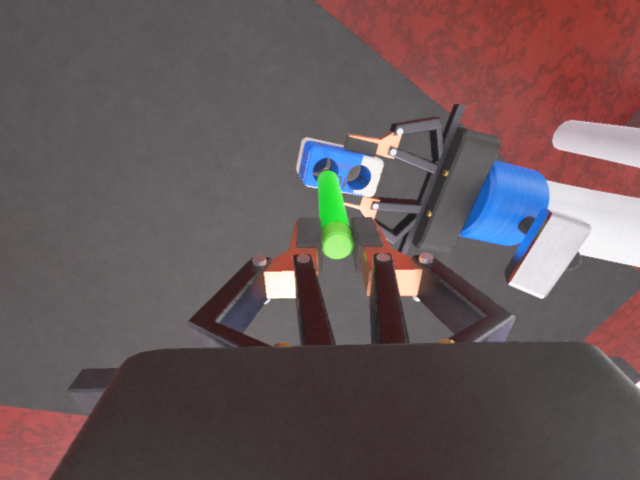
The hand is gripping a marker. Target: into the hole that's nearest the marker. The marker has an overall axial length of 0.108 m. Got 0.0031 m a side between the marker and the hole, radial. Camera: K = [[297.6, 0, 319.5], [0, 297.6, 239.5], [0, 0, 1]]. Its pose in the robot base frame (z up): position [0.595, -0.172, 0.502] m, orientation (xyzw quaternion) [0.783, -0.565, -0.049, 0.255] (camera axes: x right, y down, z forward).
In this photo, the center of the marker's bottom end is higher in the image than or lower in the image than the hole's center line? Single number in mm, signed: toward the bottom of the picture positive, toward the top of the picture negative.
-2.2
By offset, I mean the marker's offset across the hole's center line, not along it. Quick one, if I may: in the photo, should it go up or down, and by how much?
Down, 2.2 mm
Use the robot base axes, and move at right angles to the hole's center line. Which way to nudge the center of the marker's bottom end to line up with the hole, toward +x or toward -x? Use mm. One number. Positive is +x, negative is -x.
-2.1
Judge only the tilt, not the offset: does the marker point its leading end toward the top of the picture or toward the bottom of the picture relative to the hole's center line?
up
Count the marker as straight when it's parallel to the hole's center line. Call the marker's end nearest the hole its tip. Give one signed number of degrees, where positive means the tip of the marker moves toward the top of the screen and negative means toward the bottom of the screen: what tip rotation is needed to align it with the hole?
-3
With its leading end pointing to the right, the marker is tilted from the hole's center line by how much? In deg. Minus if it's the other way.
11
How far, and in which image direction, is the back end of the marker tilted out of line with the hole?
11° to the left
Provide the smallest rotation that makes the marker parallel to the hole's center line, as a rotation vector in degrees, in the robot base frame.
[9, 7, 0]
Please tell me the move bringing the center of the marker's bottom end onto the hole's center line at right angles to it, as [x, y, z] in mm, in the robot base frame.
[-2.1, -0.7, 0.0]
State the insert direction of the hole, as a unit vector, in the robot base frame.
[0.00, 0.00, -1.00]
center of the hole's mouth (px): [325, 171]
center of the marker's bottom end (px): [326, 168]
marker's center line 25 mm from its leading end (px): [327, 180]
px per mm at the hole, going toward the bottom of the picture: 1.3
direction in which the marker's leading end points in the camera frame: [-0.03, -0.51, 0.86]
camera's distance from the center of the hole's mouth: 22.5 cm
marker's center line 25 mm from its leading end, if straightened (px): [334, 178]
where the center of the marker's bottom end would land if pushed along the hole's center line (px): [325, 168]
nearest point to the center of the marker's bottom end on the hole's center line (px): [325, 171]
